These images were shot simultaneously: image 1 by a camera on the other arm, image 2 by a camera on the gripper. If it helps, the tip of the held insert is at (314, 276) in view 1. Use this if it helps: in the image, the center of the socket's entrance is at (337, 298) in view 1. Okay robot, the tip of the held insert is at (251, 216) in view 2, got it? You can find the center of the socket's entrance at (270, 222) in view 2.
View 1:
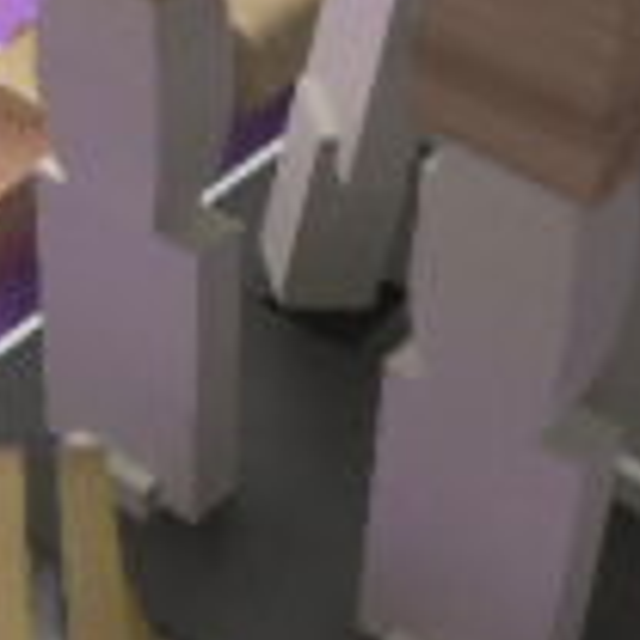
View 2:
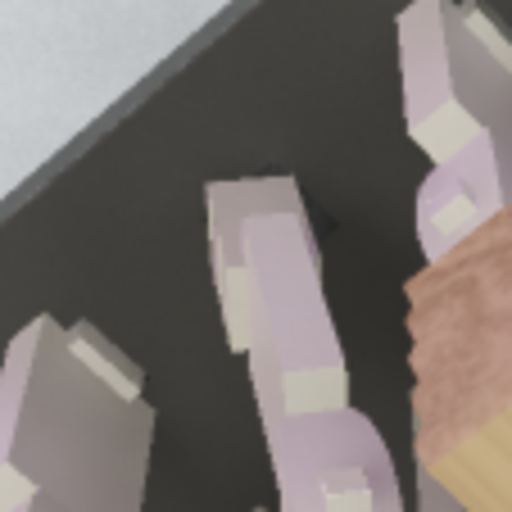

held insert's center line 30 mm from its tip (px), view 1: (377, 34)
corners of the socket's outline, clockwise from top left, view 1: (259, 302), (327, 248), (414, 294), (347, 351)
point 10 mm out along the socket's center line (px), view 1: (342, 223)
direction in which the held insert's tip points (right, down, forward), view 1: [-0.14, 0.80, 0.58]
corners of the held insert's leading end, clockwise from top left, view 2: (207, 183), (290, 175), (293, 249), (212, 257)
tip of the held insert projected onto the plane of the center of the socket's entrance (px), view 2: (251, 209)
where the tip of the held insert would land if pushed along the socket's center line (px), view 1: (313, 289)

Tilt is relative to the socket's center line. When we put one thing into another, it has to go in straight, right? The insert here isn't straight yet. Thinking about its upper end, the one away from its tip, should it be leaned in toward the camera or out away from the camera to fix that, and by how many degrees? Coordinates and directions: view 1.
In toward the camera, 2 degrees.

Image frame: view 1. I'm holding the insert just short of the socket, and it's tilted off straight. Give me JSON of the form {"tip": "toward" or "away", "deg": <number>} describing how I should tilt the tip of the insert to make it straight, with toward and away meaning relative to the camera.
{"tip": "away", "deg": 2}

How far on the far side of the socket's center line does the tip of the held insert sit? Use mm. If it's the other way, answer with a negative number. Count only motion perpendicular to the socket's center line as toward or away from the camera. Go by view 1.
1.1

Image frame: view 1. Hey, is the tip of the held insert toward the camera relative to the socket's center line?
no

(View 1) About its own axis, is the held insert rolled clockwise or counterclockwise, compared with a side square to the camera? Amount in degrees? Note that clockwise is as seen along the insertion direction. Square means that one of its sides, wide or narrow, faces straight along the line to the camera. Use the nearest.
counterclockwise, 21°

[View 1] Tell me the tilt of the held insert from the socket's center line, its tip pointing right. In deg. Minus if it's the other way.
-9

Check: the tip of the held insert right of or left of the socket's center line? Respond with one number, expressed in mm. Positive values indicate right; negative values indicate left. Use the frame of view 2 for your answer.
-2.3
